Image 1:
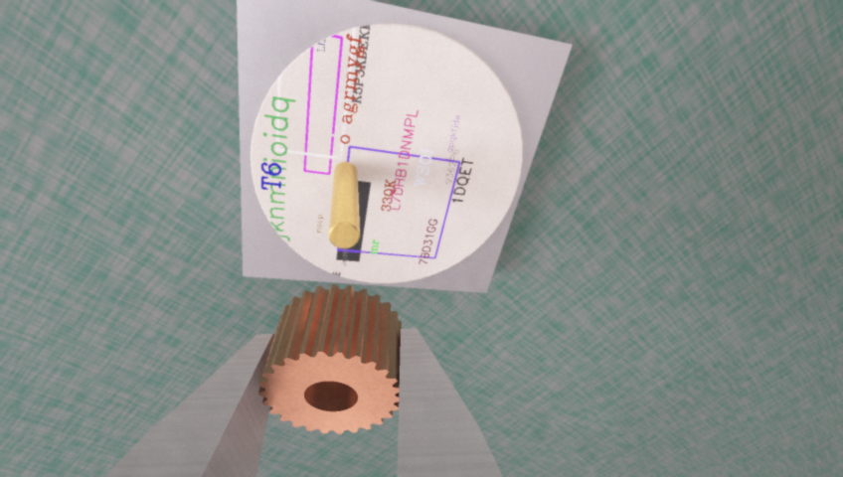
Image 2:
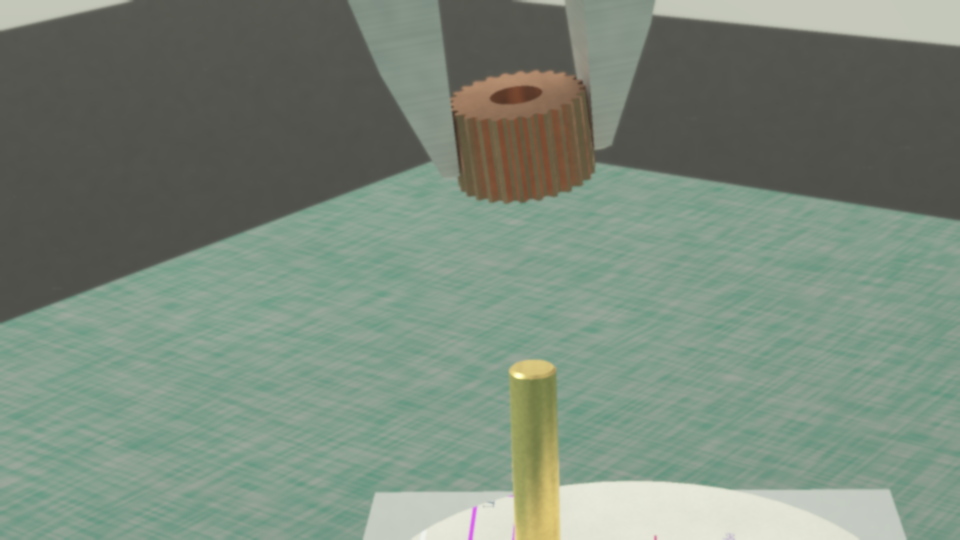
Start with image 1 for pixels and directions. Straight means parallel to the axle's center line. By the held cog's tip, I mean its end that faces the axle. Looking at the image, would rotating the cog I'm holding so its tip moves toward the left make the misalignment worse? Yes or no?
No

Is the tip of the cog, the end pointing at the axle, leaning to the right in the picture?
Yes

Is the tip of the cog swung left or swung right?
It's swung right.

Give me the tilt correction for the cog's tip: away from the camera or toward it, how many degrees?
Away from the camera, 5.9°

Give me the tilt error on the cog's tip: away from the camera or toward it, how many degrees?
Toward the camera, 5.9°
